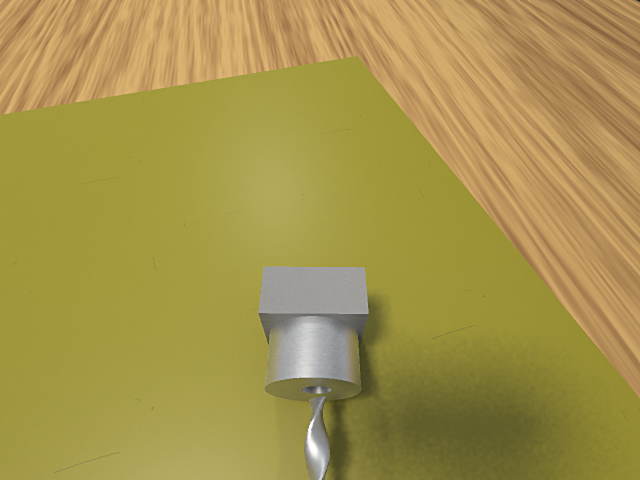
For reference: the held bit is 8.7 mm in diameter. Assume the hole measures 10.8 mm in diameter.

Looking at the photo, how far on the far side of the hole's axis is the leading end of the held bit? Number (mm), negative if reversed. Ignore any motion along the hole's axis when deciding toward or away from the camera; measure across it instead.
-0.2
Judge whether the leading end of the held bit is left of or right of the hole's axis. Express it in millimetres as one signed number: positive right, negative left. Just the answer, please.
0.4
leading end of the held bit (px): (317, 398)
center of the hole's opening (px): (316, 390)
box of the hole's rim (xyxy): [301, 386, 331, 393]
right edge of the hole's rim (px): (331, 390)
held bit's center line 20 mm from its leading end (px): (317, 464)
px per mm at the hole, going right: 2.7
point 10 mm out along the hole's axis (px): (316, 420)
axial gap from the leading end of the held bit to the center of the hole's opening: 3.0 mm
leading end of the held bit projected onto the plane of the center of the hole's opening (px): (317, 389)
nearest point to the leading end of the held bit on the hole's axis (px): (316, 398)
